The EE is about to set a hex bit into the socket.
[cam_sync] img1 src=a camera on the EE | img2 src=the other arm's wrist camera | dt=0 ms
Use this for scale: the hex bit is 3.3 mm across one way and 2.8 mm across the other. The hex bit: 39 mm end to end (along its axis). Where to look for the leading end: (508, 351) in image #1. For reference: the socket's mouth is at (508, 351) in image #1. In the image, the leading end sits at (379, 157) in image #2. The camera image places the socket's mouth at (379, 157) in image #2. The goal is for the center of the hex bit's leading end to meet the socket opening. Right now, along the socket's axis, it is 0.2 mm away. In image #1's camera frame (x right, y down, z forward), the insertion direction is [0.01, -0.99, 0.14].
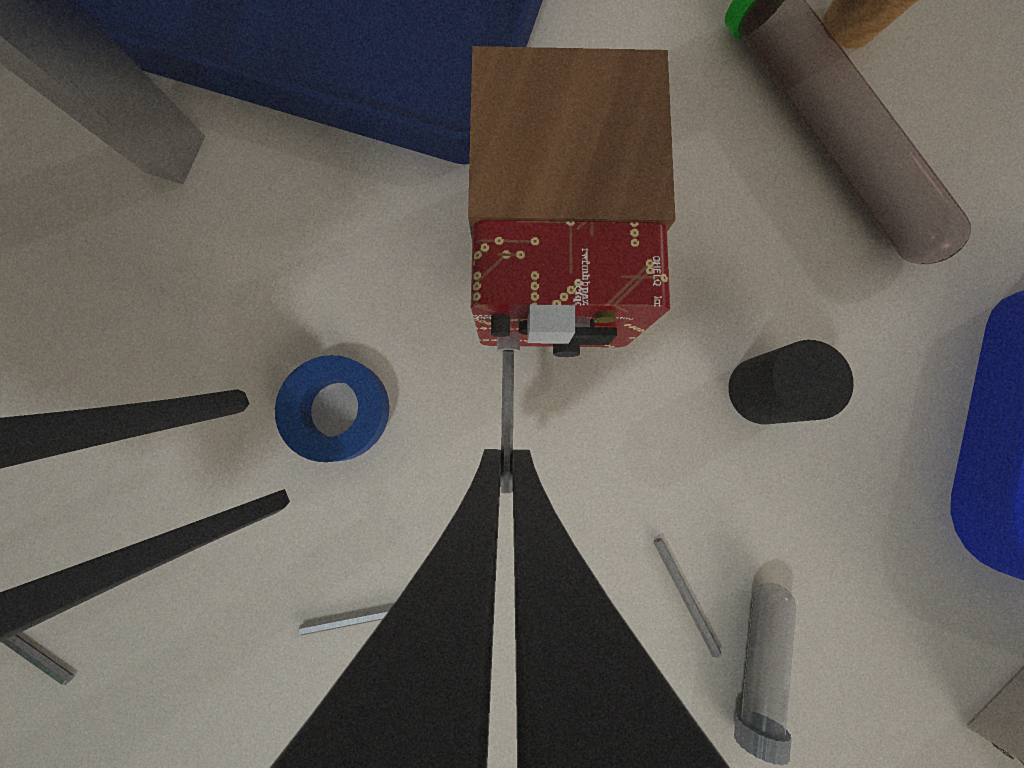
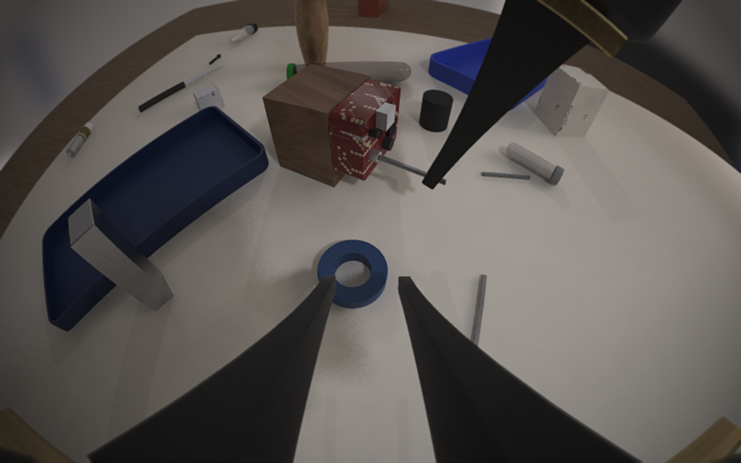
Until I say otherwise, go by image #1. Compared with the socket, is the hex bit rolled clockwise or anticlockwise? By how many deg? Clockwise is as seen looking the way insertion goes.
Unclear from this view: probably between 18° clockwise and 23° anticlockwise. I'd look again from closer, or from another side.
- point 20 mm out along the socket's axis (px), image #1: (507, 422)
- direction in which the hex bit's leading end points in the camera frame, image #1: [0.01, -0.99, 0.14]
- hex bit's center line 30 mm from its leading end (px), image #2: (430, 176)
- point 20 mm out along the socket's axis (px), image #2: (412, 169)
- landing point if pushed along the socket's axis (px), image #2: (379, 157)
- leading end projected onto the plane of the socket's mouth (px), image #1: (508, 351)
